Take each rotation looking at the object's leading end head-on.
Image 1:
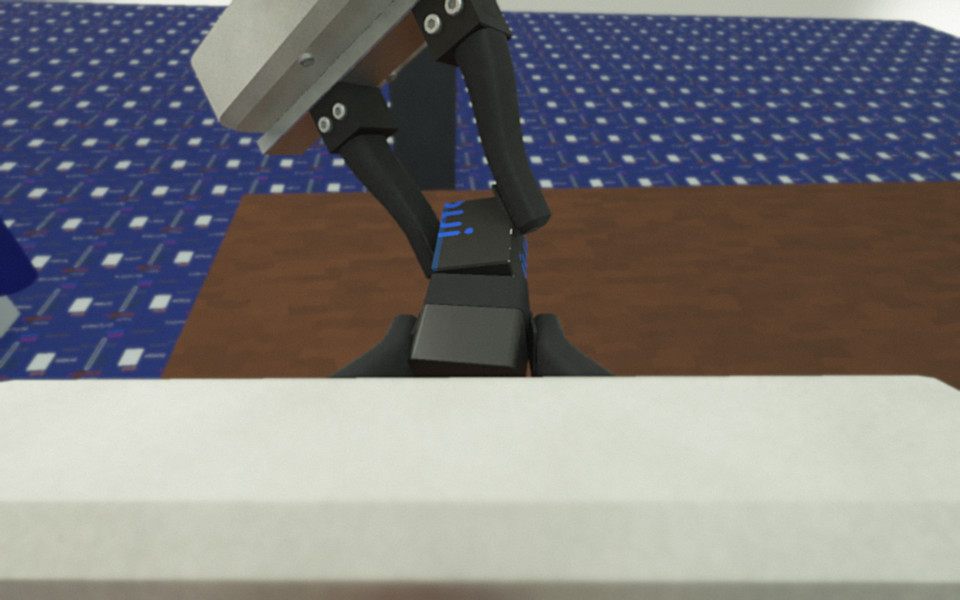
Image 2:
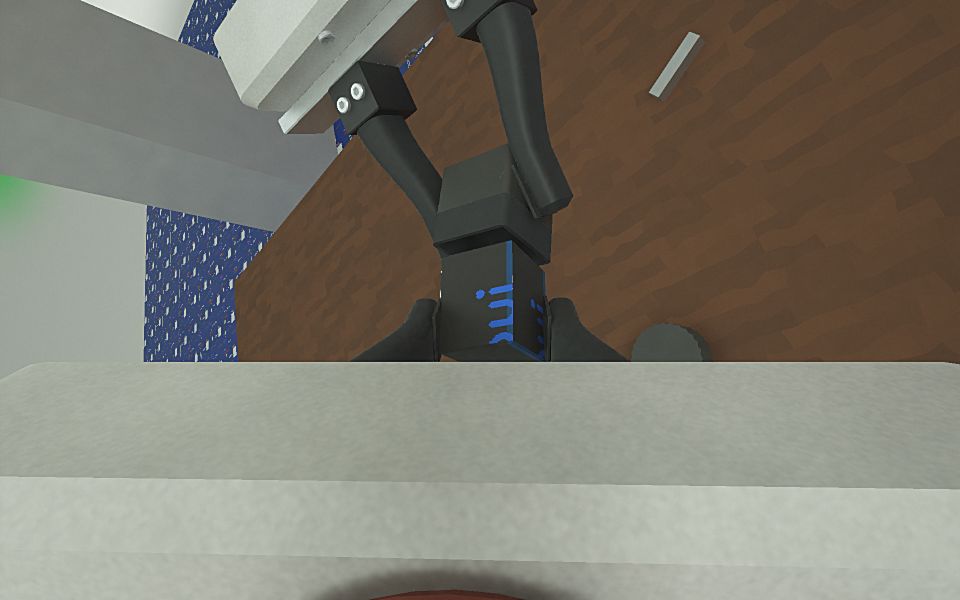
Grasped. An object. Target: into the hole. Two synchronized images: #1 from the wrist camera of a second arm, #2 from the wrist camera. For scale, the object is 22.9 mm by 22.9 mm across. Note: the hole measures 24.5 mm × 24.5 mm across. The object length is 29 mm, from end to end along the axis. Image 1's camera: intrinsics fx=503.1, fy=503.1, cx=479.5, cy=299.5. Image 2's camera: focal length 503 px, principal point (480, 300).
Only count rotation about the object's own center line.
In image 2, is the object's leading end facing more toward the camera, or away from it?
Away
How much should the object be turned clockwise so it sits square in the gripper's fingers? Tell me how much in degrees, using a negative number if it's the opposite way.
-26.4
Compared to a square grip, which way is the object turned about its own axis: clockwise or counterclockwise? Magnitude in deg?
Clockwise, 26.4°
